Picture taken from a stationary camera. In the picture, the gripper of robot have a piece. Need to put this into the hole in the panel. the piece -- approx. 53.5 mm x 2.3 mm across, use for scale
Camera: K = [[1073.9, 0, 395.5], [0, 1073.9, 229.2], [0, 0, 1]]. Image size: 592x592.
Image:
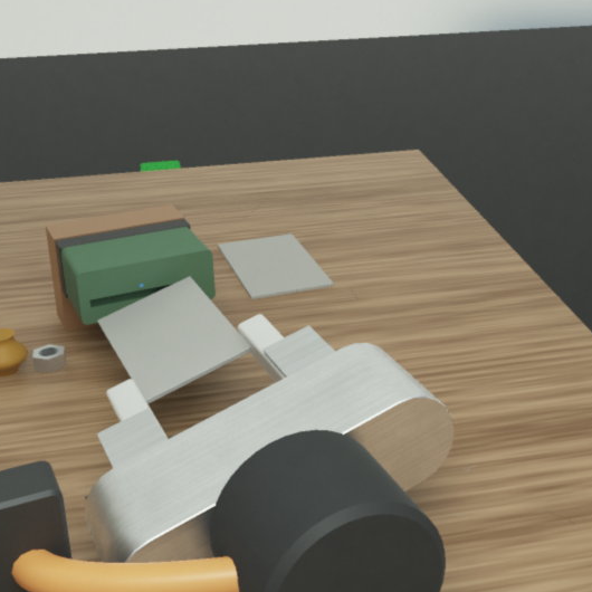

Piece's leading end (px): (144, 299)
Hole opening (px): (142, 293)
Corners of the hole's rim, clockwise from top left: (89, 300), (191, 280), (192, 287), (90, 307)
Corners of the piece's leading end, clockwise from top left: (97, 320), (189, 276), (191, 279), (98, 323)
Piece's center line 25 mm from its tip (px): (157, 317)
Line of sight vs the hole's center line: 26°
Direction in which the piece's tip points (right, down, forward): [-0.46, -0.31, 0.84]
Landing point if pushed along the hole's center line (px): (141, 295)
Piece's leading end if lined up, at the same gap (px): (145, 298)
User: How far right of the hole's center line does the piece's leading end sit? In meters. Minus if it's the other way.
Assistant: -0.0003
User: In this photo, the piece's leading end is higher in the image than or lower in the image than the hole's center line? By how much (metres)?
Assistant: Lower, 0.0009 m
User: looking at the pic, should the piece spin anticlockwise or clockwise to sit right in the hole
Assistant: clockwise
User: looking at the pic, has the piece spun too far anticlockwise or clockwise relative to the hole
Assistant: anticlockwise
